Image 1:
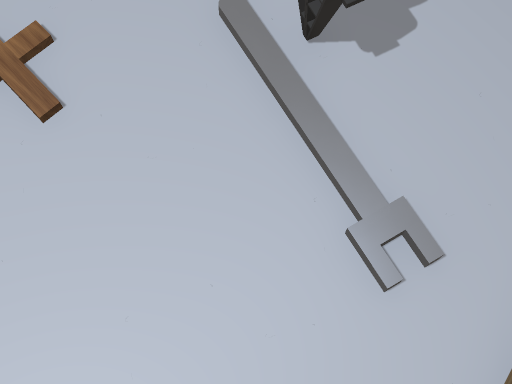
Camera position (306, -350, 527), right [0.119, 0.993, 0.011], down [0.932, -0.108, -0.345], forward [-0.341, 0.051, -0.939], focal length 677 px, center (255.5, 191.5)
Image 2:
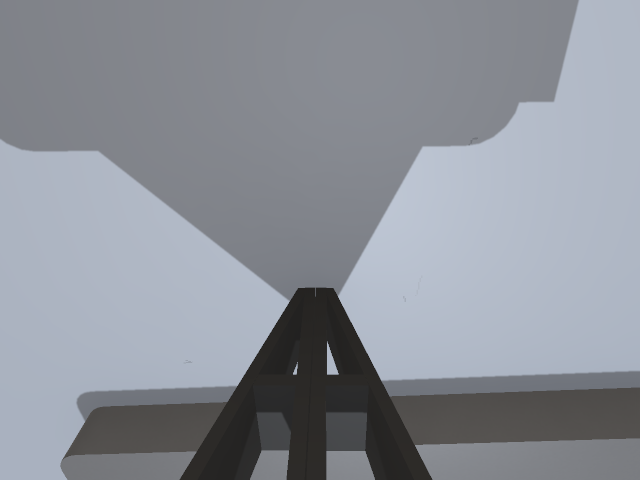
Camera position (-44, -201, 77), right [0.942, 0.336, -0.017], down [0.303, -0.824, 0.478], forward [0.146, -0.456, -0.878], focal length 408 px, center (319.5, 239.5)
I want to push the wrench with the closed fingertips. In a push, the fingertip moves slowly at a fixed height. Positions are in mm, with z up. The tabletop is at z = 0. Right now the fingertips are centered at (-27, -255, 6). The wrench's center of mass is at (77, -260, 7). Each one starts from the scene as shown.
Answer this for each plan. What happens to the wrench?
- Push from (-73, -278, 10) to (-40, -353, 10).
It slides, and turns counterclockwise by about 15° (seen from above).
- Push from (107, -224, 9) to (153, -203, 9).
It slides along with almost no turn.
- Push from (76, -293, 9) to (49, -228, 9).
It slides, and turns clockwise by about 25° (seen from above).
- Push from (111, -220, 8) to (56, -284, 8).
It slides along with almost no turn.
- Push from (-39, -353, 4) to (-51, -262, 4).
It slides, and turns clockwise by about 20° (seen from above).
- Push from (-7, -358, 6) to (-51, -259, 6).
It slides, and turns clockwise by about 20° (seen from above).
